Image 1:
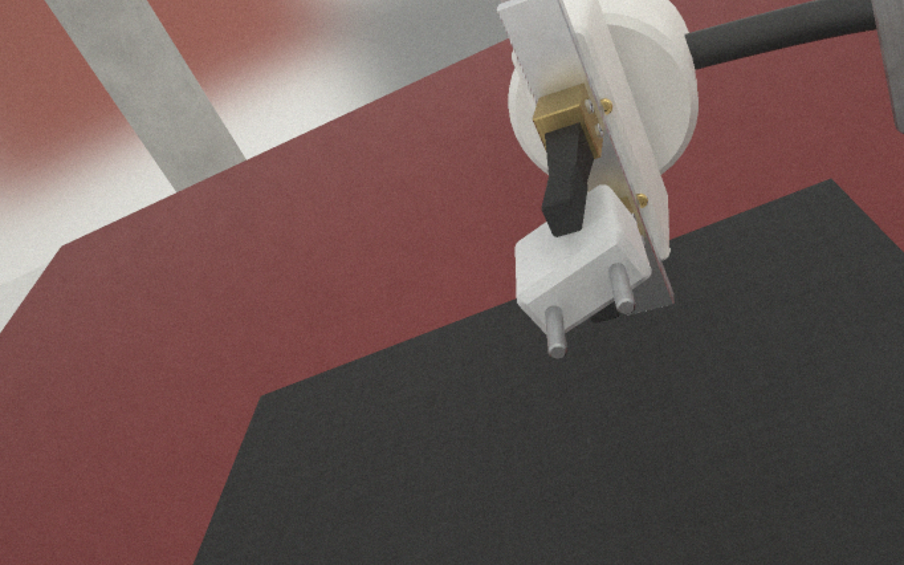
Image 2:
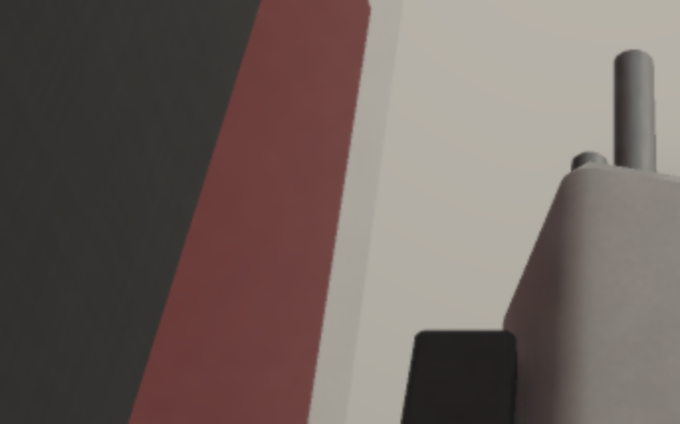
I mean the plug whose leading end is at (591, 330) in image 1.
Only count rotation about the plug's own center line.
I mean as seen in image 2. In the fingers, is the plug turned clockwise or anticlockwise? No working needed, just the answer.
clockwise
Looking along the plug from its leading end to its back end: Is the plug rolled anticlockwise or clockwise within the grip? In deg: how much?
15.3° anticlockwise
